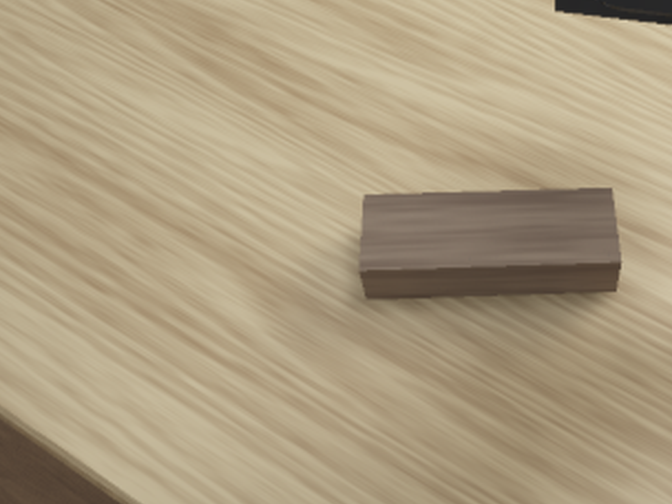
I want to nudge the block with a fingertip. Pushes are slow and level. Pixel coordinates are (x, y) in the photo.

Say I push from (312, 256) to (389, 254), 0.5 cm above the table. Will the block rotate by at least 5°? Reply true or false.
false
